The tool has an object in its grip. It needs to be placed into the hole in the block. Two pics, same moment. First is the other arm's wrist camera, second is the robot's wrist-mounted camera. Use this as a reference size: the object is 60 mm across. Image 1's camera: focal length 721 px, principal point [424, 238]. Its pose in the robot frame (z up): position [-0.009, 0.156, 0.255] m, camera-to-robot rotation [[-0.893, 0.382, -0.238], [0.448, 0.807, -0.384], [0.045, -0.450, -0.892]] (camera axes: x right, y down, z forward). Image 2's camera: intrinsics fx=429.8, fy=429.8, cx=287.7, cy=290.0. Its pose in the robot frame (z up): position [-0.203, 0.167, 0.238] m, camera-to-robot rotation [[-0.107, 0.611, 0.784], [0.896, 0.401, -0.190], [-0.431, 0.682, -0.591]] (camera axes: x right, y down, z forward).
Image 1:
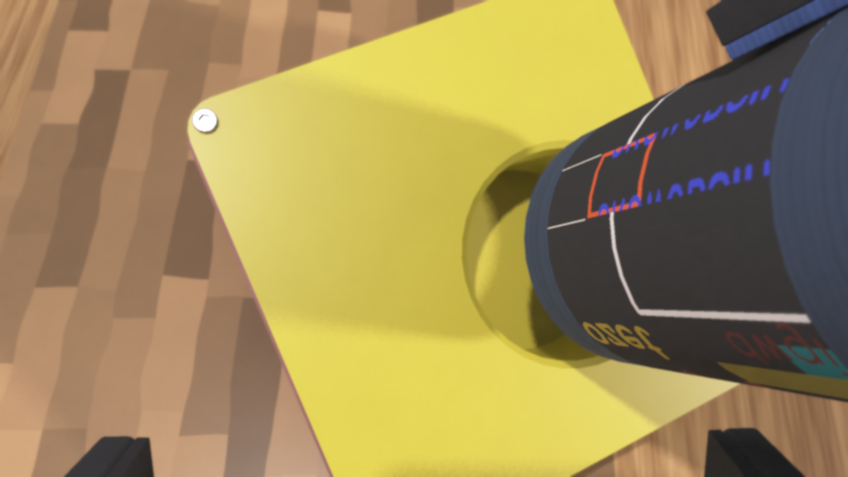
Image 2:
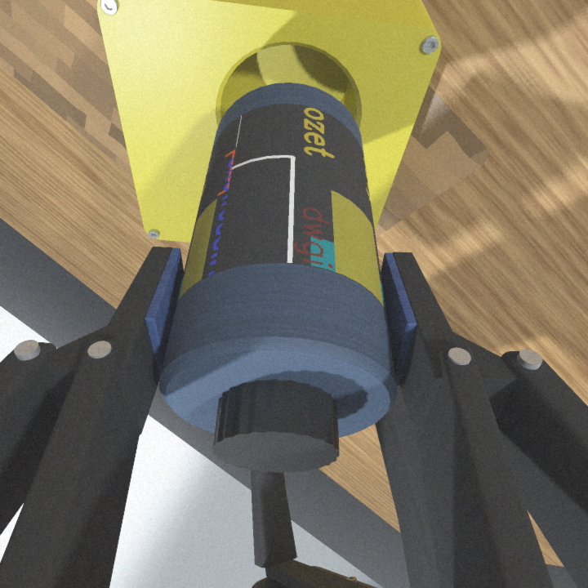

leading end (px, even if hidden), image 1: [633, 242]
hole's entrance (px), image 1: [571, 253]
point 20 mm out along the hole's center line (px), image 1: [603, 249]
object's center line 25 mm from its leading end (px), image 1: [691, 234]
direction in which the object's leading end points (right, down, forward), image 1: [-0.23, 0.08, 0.97]
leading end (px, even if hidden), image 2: [288, 152]
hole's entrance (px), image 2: [288, 119]
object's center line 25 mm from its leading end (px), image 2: [286, 192]
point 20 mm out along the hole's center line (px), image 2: [287, 144]
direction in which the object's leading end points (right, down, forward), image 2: [0.03, -0.79, 0.62]
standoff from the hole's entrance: 30 mm
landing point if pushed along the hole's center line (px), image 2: [289, 113]
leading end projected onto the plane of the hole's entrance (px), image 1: [580, 249]
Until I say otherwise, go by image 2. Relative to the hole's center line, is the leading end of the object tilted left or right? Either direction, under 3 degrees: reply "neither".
neither
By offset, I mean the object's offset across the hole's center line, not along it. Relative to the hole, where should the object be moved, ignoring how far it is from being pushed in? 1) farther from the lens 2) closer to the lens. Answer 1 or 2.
1
